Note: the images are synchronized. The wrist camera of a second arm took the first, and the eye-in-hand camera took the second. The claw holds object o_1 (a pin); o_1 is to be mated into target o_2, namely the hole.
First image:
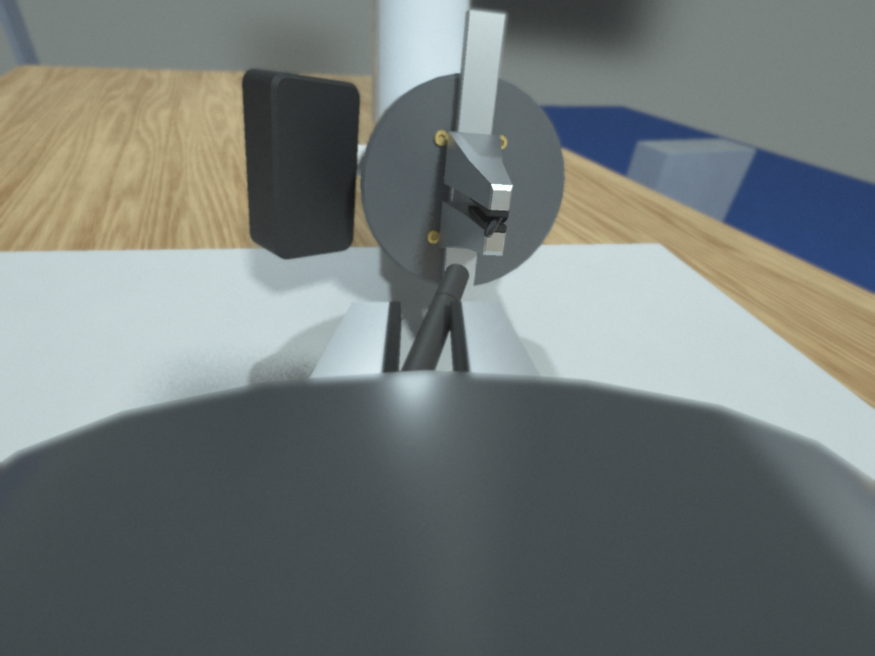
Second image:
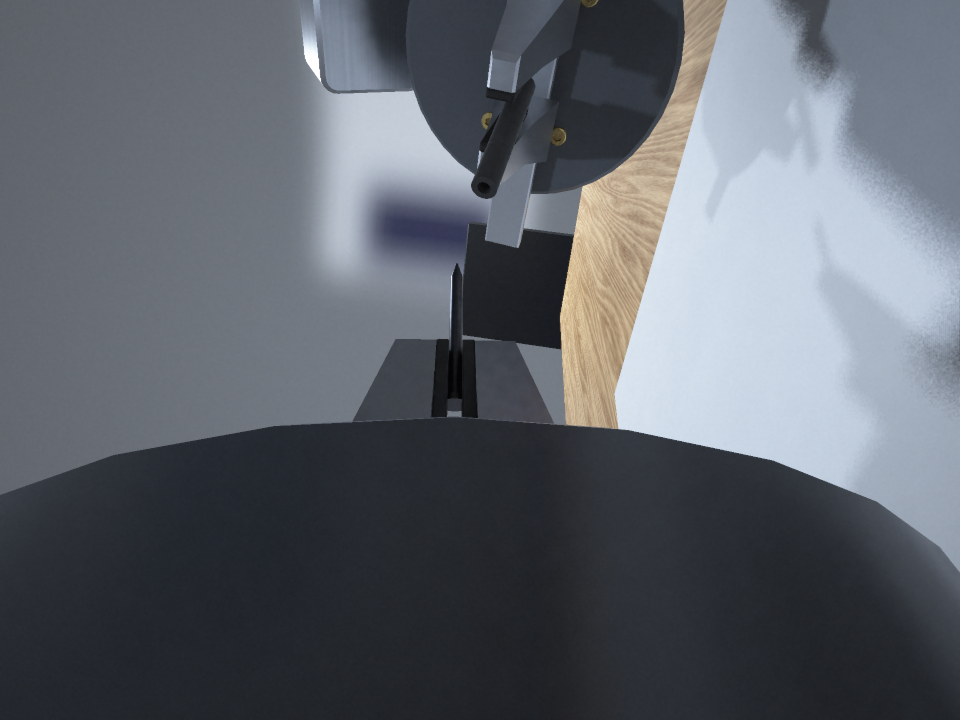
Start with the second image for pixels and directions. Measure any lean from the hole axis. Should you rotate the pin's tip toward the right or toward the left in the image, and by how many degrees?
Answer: Toward the right, 15.4°
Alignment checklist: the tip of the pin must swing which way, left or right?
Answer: right
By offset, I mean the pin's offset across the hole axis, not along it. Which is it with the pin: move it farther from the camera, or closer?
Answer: Move it closer to the camera, 3.1 mm.
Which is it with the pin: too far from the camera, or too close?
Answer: Too far from the camera, 3.1 mm.
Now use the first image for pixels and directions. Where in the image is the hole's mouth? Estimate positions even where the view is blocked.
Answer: (457, 274)
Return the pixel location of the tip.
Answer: (486, 236)
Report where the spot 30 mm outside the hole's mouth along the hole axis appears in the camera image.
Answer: (483, 210)
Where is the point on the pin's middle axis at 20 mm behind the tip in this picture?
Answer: (497, 219)
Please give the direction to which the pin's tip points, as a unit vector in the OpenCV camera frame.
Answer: [-0.24, 0.39, -0.89]
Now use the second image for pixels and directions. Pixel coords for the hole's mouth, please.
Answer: (483, 188)
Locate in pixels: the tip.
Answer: (457, 263)
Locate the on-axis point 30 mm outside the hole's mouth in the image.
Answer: (434, 312)
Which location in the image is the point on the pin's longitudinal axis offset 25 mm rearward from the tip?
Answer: (454, 389)
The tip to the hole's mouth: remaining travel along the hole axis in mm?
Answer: 16.7 mm
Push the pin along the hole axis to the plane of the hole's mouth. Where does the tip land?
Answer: (481, 200)
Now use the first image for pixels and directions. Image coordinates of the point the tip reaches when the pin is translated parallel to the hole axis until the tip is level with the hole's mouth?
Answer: (472, 275)
